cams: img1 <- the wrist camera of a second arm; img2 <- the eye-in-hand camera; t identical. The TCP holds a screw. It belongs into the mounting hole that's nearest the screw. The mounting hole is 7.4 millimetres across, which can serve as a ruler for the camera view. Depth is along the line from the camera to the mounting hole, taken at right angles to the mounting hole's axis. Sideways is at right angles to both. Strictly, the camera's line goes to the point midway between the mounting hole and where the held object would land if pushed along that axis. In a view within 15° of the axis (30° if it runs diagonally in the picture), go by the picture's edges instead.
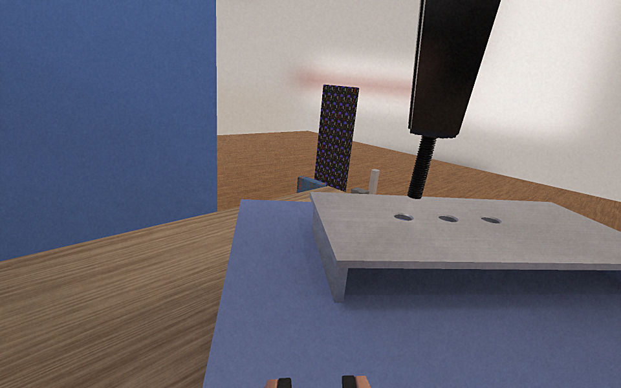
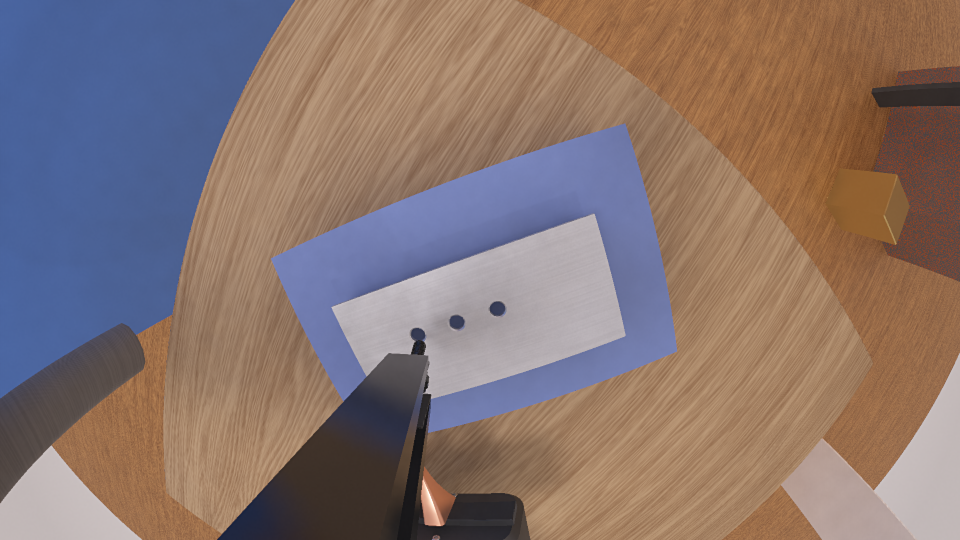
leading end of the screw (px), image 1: [414, 196]
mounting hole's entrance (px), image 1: [403, 216]
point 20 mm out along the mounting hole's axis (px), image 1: [412, 170]
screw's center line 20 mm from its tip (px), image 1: [426, 149]
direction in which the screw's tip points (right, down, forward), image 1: [-0.11, 0.92, 0.39]
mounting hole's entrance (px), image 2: [417, 335]
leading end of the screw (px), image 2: [419, 345]
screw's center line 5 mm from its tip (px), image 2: [418, 350]
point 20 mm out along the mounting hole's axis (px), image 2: [409, 354]
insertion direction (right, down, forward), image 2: [0.02, -0.26, 0.97]
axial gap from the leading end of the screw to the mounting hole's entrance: 9.5 mm
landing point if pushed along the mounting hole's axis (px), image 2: [423, 336]
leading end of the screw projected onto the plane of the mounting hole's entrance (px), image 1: [409, 217]
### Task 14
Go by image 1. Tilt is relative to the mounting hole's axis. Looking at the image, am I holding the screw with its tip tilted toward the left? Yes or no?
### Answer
Yes
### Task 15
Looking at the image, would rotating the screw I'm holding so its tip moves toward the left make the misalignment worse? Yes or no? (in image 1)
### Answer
Yes
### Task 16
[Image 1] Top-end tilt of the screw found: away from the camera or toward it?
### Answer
The top end is tilted 3° toward the camera.
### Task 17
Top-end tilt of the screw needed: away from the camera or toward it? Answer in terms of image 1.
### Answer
The top end needs tilting 3° away from the camera.
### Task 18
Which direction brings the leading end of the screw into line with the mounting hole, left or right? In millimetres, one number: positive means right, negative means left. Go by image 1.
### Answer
-2.7
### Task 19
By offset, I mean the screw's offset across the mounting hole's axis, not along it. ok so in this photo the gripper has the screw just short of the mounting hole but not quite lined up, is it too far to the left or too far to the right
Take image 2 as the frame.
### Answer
too far to the right
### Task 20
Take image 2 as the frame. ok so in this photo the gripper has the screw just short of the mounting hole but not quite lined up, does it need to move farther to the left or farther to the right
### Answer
farther to the left
